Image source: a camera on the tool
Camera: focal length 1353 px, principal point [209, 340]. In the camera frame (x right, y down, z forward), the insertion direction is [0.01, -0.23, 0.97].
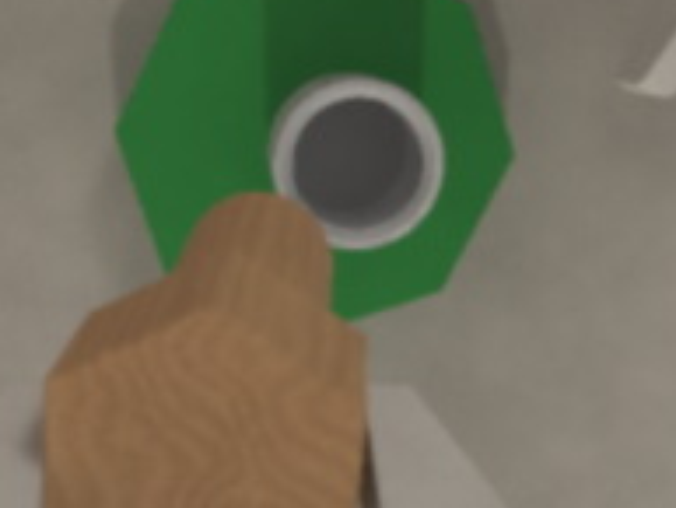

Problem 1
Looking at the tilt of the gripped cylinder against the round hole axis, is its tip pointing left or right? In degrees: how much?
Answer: Right, 5 deg
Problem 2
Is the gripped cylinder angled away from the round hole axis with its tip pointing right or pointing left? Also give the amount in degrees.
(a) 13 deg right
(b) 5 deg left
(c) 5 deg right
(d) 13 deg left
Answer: c
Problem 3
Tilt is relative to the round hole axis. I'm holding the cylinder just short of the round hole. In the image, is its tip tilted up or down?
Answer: Up
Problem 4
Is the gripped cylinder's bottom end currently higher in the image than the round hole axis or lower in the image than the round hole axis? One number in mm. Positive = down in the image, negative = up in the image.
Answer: 14.5
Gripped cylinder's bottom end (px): [258, 264]
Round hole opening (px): [358, 164]
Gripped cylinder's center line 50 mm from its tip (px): [235, 349]
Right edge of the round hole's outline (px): [425, 164]
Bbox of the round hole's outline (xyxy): [292, 97, 425, 230]
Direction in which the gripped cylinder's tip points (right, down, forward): [0.10, -0.30, 0.95]
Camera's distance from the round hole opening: 27.2 cm
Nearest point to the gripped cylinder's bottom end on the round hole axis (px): [375, 183]
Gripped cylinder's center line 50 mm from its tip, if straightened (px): [267, 324]
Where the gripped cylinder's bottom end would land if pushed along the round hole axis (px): [254, 237]
